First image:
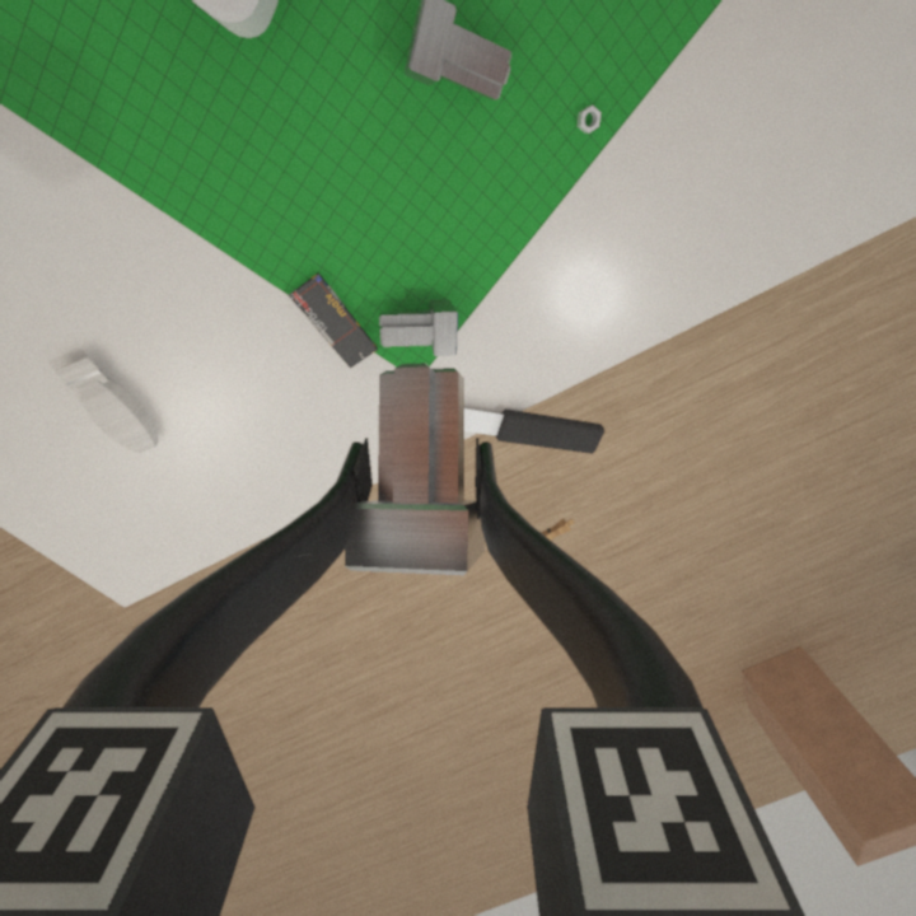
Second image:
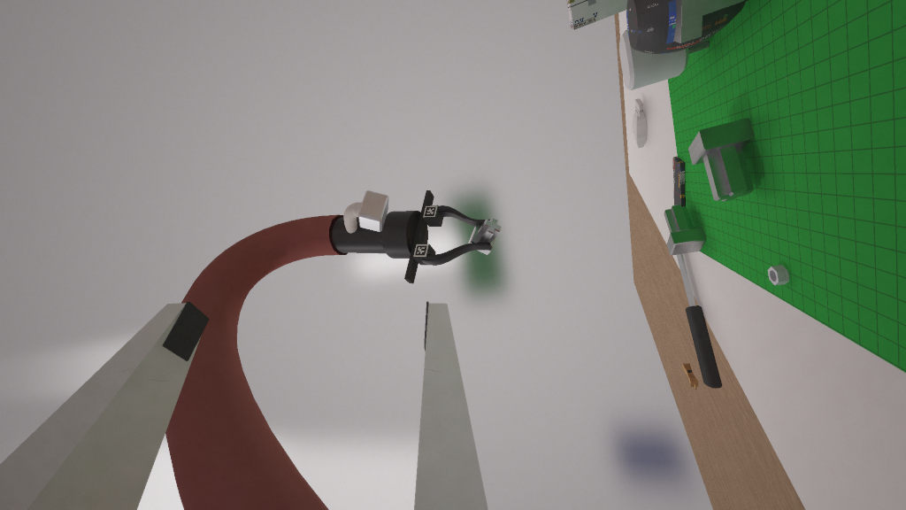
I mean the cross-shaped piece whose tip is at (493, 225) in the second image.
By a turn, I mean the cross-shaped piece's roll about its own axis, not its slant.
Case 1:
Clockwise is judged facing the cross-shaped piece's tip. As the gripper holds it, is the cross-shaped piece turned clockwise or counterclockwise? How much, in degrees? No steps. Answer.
11° clockwise
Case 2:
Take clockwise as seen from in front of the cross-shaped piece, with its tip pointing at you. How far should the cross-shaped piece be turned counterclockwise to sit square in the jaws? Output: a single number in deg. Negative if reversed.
11
